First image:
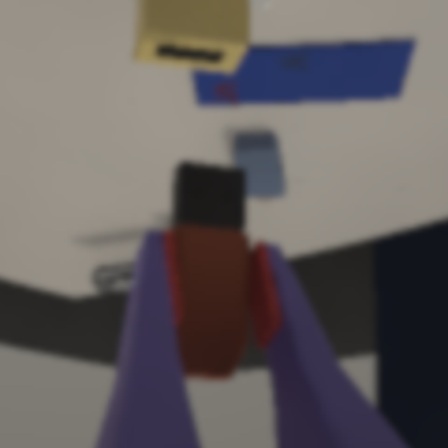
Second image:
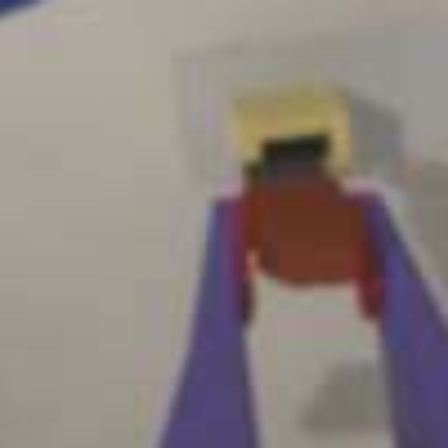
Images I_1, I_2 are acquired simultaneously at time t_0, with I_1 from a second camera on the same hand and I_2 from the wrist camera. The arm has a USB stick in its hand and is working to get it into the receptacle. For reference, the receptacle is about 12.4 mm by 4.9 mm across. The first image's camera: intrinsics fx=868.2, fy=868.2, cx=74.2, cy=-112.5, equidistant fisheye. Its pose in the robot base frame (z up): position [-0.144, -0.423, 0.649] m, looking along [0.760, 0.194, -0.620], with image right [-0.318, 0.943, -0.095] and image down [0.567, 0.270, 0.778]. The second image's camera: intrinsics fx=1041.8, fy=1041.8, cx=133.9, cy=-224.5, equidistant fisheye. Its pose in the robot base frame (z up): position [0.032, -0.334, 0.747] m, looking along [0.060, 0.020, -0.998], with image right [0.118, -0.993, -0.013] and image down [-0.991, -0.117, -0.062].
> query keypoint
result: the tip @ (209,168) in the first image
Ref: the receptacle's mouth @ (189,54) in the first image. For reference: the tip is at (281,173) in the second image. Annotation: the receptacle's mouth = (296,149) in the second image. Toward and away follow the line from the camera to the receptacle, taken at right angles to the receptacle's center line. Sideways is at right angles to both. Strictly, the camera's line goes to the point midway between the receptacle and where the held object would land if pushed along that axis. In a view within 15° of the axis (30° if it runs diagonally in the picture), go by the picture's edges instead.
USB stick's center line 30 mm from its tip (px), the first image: (203,338)
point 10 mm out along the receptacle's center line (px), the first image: (188,104)
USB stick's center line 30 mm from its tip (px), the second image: (311,246)
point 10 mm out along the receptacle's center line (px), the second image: (305,167)
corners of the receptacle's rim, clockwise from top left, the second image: (259,141), (331,131), (333,158), (261,168)
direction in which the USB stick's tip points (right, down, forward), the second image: [0.01, 0.06, 1.00]
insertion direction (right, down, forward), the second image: [0.01, 0.06, 1.00]
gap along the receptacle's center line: 20.4 mm
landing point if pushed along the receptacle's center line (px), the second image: (267,136)
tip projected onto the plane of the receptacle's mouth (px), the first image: (212,64)
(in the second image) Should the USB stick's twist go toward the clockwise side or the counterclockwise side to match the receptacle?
counterclockwise
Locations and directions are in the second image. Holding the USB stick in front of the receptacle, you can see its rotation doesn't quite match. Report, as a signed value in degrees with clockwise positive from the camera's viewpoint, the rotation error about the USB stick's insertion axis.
+6 degrees
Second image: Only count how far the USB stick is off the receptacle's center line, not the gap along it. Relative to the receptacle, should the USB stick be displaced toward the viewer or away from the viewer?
Away from the viewer
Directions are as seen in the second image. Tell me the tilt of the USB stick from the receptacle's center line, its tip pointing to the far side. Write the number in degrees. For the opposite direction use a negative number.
0
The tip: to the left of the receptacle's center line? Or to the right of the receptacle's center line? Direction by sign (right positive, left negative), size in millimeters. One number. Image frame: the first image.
+4.1
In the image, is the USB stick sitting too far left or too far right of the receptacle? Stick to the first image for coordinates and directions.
Right
